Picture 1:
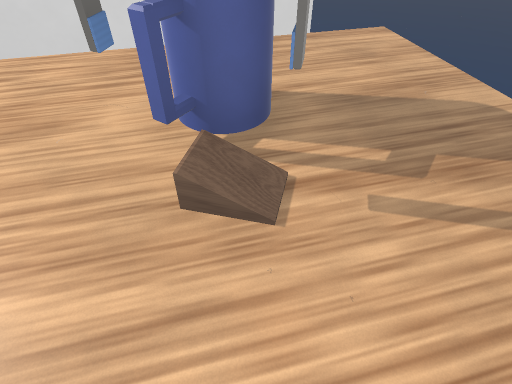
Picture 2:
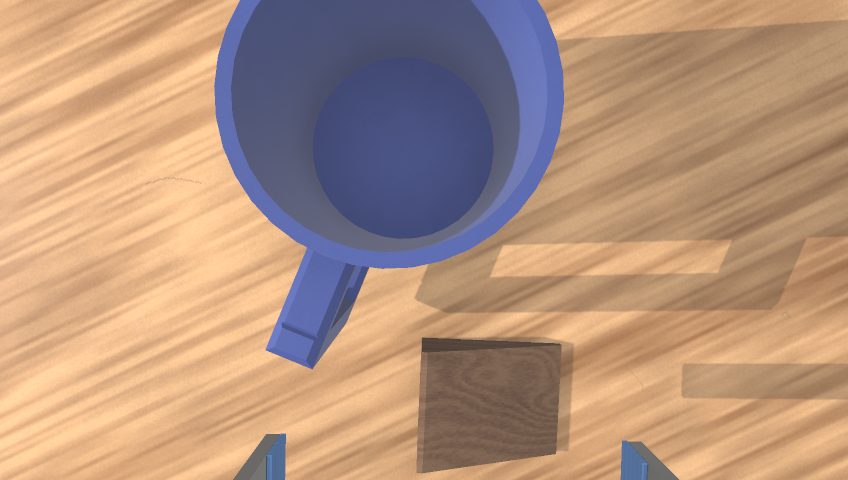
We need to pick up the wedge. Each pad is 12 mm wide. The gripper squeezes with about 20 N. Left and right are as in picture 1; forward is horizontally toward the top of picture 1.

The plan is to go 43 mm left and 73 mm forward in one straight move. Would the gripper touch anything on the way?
Yes
